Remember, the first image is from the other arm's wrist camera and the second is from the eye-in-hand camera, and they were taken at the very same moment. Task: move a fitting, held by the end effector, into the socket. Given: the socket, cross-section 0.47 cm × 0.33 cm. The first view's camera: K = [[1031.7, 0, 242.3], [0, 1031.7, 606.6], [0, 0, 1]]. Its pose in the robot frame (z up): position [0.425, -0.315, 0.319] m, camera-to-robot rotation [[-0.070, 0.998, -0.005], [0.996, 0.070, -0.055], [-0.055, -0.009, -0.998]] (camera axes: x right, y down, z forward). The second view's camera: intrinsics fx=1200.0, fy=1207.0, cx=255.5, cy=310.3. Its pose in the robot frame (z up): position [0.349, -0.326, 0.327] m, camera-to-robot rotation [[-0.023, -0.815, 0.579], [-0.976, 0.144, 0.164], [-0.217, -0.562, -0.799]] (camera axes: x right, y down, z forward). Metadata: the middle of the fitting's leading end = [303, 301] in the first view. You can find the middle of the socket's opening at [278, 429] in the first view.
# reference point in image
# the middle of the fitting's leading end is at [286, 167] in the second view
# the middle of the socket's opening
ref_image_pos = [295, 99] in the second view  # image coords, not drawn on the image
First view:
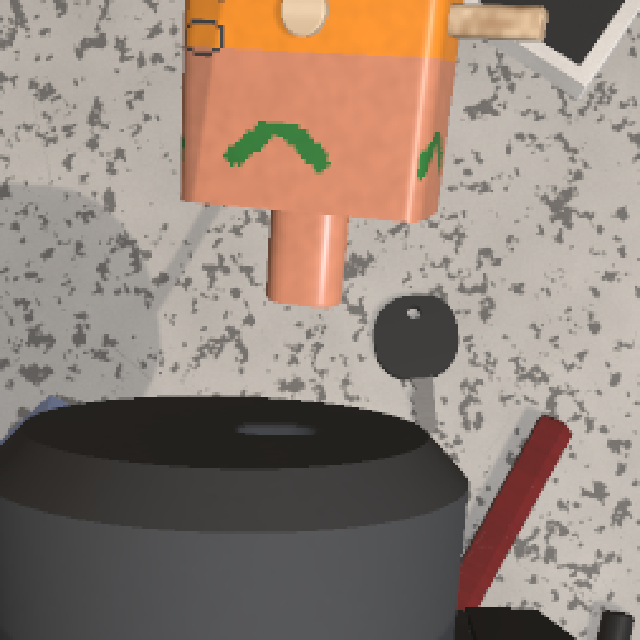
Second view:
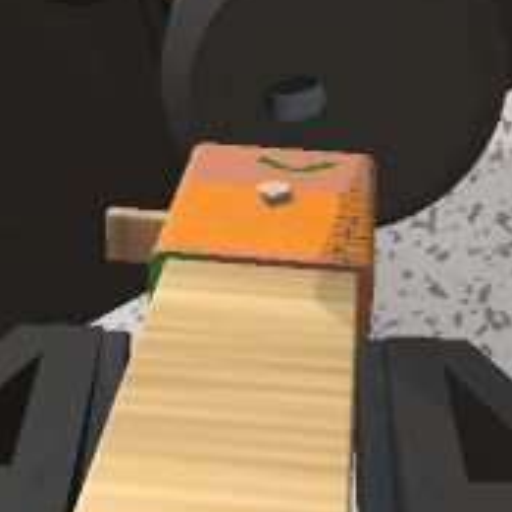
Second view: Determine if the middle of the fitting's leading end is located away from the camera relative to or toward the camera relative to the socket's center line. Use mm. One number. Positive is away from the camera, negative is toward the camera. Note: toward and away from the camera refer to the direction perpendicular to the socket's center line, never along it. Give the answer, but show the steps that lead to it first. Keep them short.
The second view: tip at [286, 167], socket at [295, 99]
The first view: tip at [303, 301], socket at [278, 429]
Let g be the gap along the axis, d the offset away from the second view's camera, and s the offset to the right in the second view
s ≈ -0.5 mm
In the second view it looks 4.9 mm out along the axis: 0.42 g + 0.91 d + 0.01 s = 4.9
In the first view it looks 6.9 mm out along the axis: 0.98 g + 0.17 d + 0.04 s = 6.9
Solving: g = 6.7 mm, d = 2.3 mm
So: 2.3
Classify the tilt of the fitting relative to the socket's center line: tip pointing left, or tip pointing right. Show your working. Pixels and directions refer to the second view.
Tip at [286, 167]
30 mm back along its center line: [245, 384]
If it were straight, that would be at [280, 441]
The difference has a component of 35.1 px left
At about 19.59 px/mm, that's 35.1 / 19.59 = 1.8 mm
Its back end leans asin(1.8 / 30) = 3° that way, so its tip points right
So: right
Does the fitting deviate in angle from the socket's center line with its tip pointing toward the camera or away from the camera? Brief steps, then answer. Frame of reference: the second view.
If it were straight, the fitting would be seen about 28° from end-on
It's seen about 21° from end-on
Its back end leans 28 - 21 = 7° toward the camera, so its tip points away from the camera
So: away
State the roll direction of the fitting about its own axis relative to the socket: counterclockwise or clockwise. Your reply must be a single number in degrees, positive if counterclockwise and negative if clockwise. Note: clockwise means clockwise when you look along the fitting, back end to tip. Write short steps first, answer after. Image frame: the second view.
Across its tip, its midline runs from [258, 165] to [315, 170]
Matched to the socket, that would run from [259, 174] to [314, 161]
So it's rolled about 19° clockwise
So: -19
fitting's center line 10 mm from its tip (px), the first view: [318, 95]
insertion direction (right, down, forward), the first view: [-0.03, 0.94, 0.34]
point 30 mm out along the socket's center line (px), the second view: [292, 330]
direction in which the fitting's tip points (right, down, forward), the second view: [0.09, -0.47, 0.88]
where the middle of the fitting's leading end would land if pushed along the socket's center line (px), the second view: [287, 127]
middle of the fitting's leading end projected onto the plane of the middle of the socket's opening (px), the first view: [297, 423]
